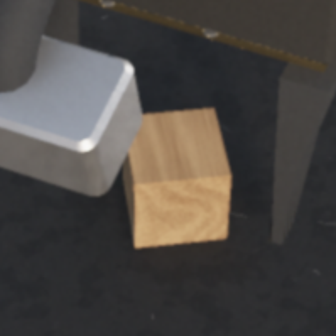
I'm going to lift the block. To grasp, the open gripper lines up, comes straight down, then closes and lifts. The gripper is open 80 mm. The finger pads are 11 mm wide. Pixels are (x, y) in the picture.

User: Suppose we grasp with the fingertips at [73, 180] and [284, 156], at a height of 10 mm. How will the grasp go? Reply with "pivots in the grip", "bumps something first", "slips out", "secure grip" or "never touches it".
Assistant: secure grip
